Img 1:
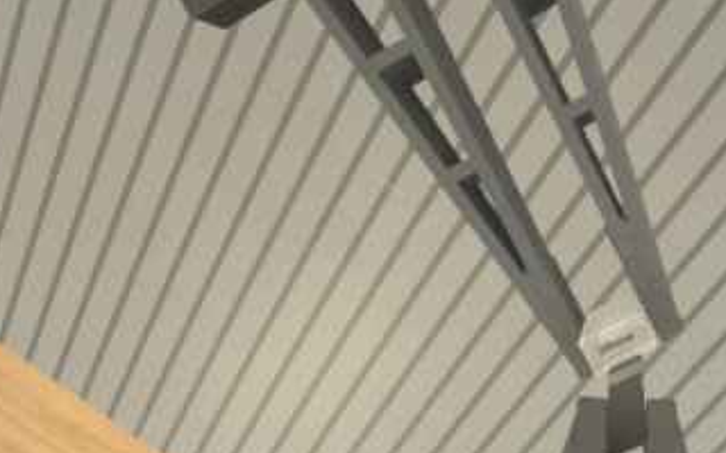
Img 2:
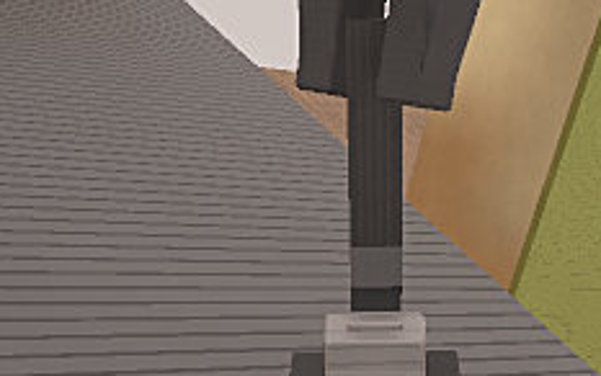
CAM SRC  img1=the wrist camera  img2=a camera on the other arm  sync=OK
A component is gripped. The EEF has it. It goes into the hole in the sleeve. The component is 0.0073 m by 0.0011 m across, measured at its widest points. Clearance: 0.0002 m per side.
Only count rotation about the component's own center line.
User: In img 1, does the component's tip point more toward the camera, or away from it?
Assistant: Away

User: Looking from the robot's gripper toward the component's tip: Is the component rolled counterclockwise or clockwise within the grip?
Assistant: Counterclockwise

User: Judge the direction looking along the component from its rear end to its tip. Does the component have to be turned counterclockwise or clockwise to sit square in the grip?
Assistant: Clockwise

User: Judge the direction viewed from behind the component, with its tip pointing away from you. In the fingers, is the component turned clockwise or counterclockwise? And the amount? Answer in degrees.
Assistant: 28° counterclockwise
